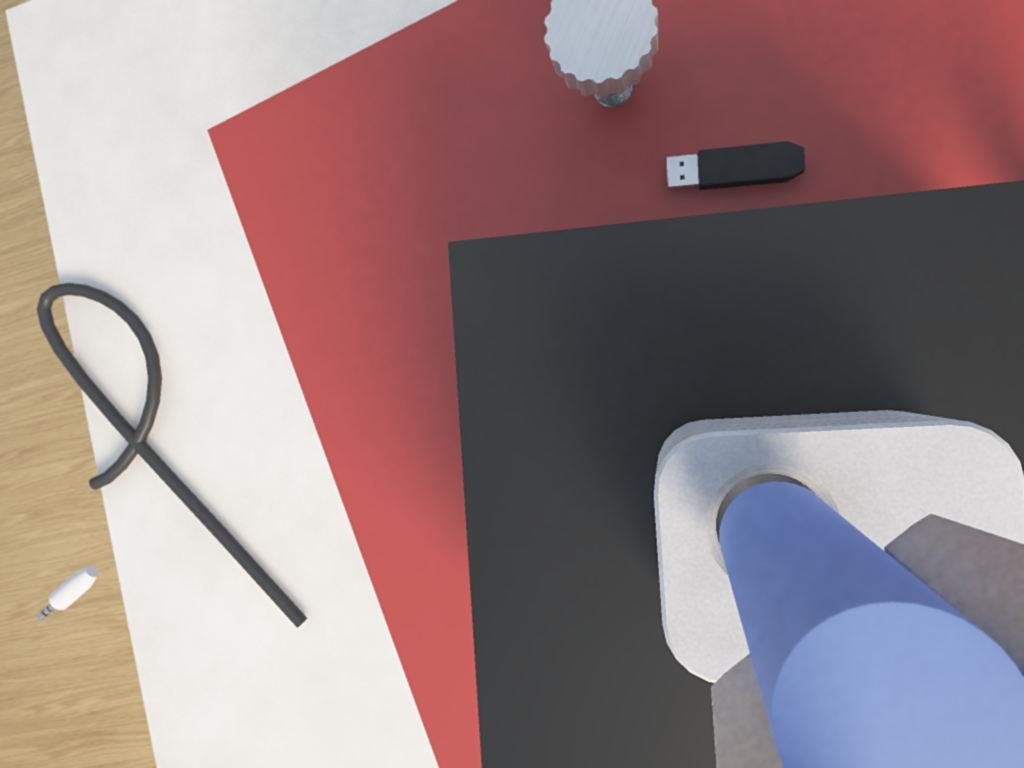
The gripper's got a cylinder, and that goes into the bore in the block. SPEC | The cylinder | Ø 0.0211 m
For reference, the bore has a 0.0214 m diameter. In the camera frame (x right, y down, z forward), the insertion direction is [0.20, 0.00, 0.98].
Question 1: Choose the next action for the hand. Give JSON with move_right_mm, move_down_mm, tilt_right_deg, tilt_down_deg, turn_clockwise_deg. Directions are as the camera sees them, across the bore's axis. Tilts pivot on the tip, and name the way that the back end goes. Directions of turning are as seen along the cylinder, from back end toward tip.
{"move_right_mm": 0.1, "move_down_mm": 0.0, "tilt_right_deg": 0, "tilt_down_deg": 0, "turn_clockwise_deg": 0}
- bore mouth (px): [773, 529]
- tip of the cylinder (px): [778, 539]
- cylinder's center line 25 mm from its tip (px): [802, 574]
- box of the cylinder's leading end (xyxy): [719, 481, 839, 595]
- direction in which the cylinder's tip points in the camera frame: [0.20, 0.00, 0.98]
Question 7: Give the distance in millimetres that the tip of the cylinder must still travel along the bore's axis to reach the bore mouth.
Hard to tell when looking along the axis: about 0 to 11 mm. A look from the side would settle it.
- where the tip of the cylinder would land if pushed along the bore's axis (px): [772, 529]
